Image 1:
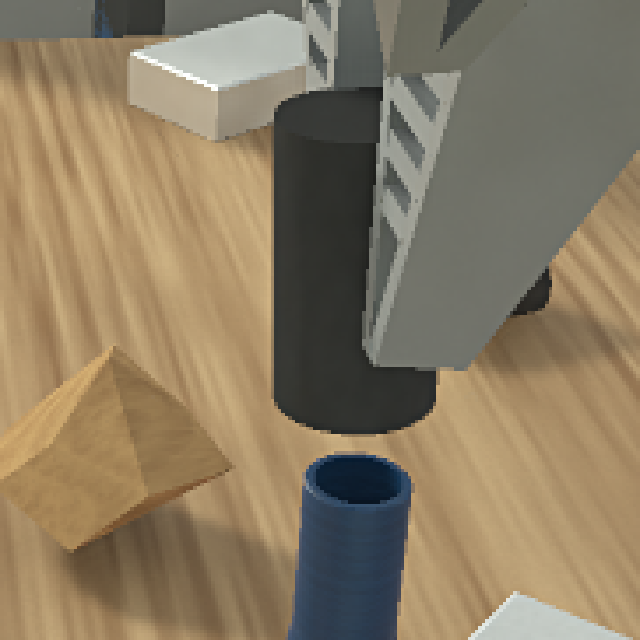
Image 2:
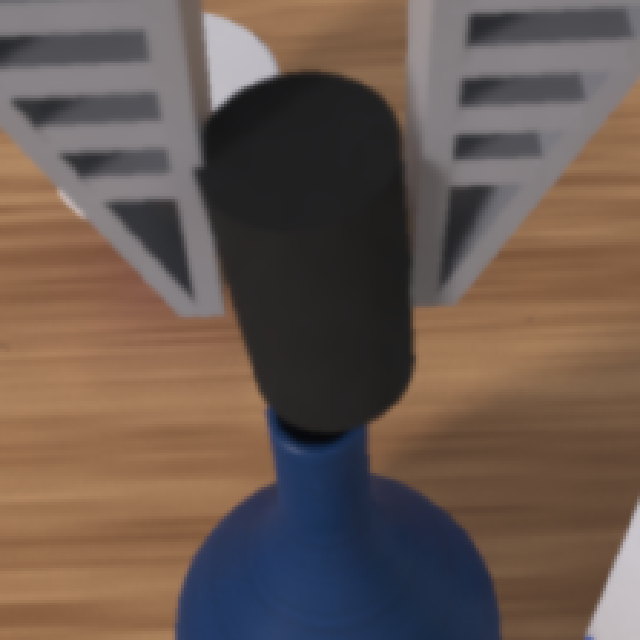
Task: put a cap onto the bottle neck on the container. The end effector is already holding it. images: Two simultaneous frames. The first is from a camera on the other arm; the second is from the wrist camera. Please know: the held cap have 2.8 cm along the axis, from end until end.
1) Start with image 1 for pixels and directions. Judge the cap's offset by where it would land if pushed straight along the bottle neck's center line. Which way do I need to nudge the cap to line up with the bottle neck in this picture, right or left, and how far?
Right, 1.2 mm
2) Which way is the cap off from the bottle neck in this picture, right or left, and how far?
Left, 1.2 mm
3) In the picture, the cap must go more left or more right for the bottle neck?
More right
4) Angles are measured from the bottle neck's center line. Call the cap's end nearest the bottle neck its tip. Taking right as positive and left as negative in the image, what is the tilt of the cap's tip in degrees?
4°
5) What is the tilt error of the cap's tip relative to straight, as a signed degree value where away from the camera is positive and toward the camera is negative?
-2°
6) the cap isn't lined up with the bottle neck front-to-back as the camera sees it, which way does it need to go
back, away from the camera
